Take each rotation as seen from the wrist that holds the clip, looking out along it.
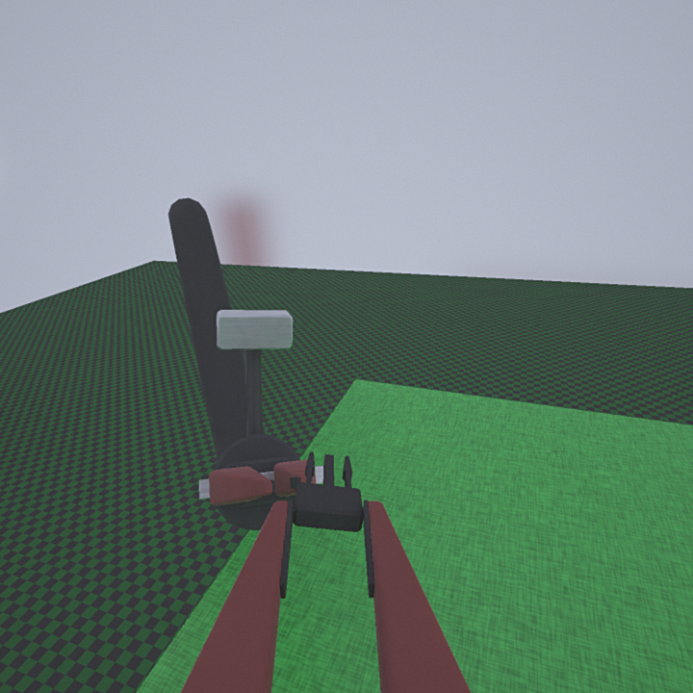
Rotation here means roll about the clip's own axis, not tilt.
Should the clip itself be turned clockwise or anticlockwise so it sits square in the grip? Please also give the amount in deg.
7° anticlockwise

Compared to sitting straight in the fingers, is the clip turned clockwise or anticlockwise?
Clockwise
